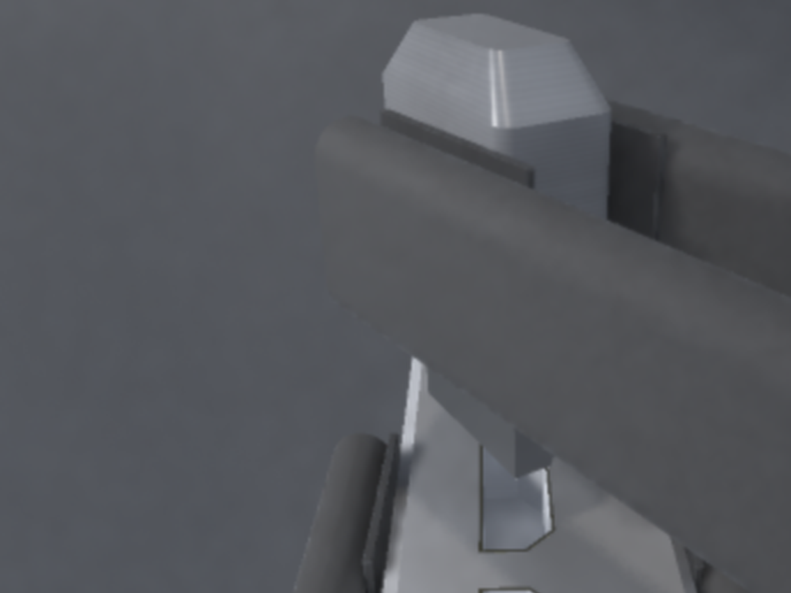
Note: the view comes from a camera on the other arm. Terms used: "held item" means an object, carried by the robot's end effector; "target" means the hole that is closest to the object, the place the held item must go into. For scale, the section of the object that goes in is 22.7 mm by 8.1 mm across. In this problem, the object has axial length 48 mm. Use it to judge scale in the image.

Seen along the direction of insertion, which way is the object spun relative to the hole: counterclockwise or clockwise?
It's spun counterclockwise.
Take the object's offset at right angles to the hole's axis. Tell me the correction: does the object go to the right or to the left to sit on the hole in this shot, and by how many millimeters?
To the right, 2.3 millimeters
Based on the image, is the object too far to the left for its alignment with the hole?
Yes
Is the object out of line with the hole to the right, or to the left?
left
